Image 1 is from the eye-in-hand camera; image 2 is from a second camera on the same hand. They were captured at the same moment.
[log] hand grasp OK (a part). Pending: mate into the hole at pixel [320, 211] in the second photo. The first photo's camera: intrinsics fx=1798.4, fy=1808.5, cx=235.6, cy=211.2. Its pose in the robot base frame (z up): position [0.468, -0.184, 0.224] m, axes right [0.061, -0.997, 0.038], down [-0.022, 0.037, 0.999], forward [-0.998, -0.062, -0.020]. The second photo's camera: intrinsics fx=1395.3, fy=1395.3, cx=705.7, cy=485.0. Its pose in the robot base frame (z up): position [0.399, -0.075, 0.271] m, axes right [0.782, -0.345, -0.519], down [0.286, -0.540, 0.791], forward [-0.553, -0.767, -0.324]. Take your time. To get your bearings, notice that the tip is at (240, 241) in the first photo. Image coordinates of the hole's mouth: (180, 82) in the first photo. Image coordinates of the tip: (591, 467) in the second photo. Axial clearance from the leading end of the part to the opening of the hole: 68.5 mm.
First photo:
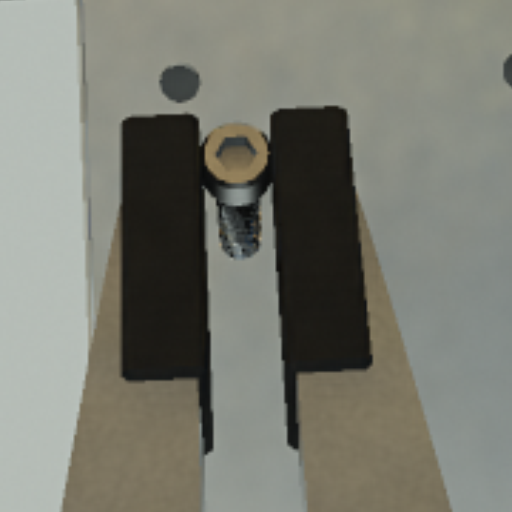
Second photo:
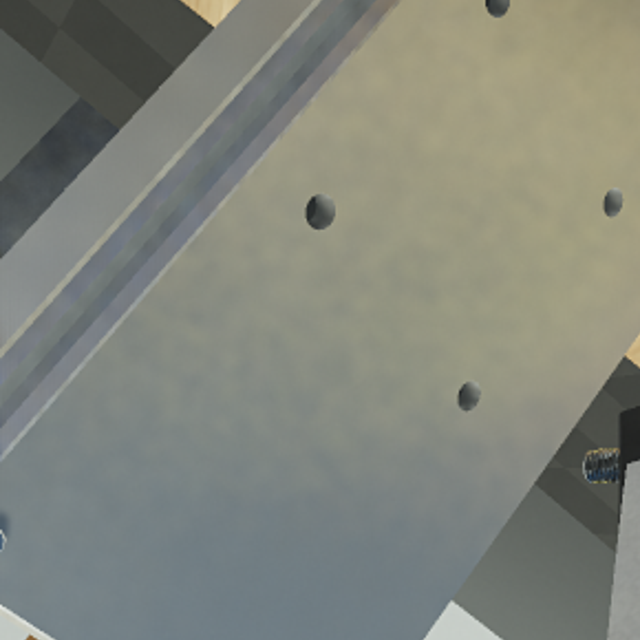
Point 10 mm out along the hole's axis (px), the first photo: (182, 74)
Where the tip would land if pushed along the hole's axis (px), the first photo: (207, 244)
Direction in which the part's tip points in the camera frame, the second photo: [-0.89, 0.05, 0.45]
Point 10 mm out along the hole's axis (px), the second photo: (364, 224)
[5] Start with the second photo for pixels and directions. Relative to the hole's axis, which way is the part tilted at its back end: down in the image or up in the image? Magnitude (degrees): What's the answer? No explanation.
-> Up, 21°
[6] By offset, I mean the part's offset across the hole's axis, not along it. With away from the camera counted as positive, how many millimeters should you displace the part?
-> 7.0 mm
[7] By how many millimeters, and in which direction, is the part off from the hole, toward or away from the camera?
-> 7.0 mm toward the camera
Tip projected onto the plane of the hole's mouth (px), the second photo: (240, 334)
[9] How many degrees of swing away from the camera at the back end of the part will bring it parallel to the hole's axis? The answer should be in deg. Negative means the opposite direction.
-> -6
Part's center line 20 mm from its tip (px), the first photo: (236, 154)
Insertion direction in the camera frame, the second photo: [-0.78, -0.29, 0.55]
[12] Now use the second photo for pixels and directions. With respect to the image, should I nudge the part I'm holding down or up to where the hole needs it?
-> up
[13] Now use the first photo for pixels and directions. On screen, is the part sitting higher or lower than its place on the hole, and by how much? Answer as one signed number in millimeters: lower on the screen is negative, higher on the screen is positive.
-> -21.4 mm
